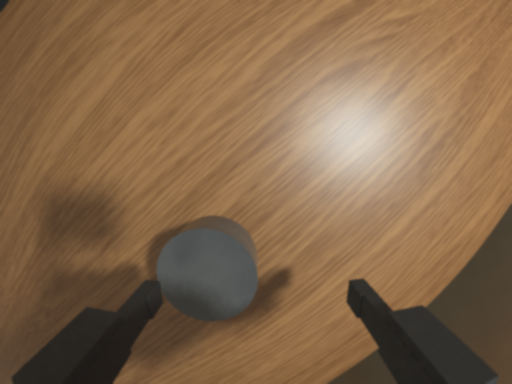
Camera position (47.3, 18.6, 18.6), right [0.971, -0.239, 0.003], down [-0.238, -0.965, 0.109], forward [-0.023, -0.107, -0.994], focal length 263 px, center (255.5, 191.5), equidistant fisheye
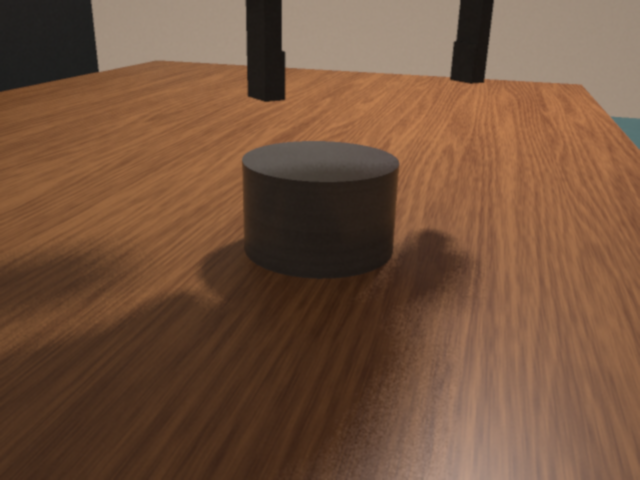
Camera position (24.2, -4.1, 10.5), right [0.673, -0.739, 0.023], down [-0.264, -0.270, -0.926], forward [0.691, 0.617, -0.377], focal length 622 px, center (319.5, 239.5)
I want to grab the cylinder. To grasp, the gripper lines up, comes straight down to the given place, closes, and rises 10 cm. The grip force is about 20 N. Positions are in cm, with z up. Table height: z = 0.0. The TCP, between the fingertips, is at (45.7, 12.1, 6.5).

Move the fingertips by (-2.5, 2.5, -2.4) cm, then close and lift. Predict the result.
The fingers miss it, and close on air.

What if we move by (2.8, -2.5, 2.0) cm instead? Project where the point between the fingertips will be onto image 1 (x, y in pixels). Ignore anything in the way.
(322, 343)

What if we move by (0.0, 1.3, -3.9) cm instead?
(249, 248)

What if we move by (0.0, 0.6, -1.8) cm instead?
(251, 271)

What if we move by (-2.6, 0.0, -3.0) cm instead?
(215, 280)

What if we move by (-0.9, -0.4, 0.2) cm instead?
(239, 307)

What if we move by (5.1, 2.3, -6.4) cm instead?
(315, 208)

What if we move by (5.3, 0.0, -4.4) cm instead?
(330, 244)
